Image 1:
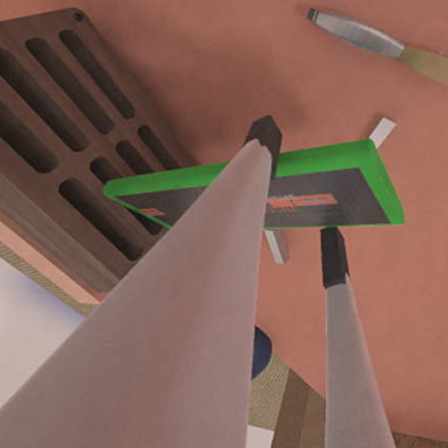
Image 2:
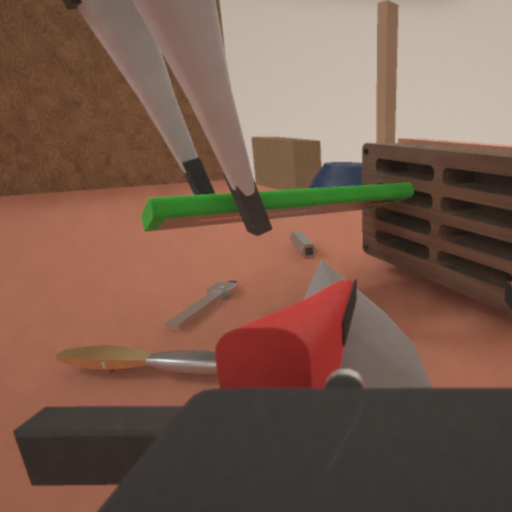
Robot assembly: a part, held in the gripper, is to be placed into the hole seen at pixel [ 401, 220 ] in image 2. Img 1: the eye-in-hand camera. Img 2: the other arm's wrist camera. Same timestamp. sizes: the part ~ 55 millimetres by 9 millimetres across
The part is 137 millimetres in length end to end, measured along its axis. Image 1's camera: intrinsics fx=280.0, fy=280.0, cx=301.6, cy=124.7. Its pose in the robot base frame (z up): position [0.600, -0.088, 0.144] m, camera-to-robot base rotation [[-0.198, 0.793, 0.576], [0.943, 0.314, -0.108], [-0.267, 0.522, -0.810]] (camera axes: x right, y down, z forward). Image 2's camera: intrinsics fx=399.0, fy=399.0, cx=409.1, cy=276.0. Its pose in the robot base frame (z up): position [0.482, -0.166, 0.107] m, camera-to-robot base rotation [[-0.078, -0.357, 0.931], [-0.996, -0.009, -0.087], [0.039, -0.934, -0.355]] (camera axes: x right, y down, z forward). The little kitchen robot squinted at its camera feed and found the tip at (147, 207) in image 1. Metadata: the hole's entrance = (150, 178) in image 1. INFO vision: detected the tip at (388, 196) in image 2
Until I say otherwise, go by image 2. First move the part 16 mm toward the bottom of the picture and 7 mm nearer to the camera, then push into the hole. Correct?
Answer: Not yet. Tilt the part's rear end 3.6 degrees nearer to the camera, pivoting on its tip. Twist it 18.8 degrees clockwise, as seen from its rear end. Then make that move, and guide it straight in.

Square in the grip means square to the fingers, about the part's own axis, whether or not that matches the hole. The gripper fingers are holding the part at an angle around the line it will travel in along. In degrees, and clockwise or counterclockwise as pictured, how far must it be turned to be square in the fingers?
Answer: 18.8 degrees, clockwise

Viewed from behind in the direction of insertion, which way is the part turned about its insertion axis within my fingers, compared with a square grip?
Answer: Anticlockwise

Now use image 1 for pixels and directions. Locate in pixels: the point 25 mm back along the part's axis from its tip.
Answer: (177, 205)

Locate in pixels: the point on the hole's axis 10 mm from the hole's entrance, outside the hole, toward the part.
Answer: (160, 175)

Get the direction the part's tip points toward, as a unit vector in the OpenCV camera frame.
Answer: [-0.89, 0.18, 0.42]

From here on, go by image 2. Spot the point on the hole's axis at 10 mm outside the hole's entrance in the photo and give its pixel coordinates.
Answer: (389, 221)

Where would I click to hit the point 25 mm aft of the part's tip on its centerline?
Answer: (356, 199)

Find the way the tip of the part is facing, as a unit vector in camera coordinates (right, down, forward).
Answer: [0.78, -0.19, 0.59]

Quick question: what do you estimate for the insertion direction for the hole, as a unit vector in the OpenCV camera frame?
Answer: [0.74, -0.21, 0.64]

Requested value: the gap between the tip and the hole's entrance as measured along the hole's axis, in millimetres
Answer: 2

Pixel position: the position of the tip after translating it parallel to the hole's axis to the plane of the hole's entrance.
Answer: (391, 196)

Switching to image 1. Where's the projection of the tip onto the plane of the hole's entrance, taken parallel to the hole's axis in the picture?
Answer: (144, 208)

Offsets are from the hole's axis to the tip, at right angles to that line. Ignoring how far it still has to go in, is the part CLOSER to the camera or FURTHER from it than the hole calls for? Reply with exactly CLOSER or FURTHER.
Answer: CLOSER

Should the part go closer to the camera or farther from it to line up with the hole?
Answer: Farther
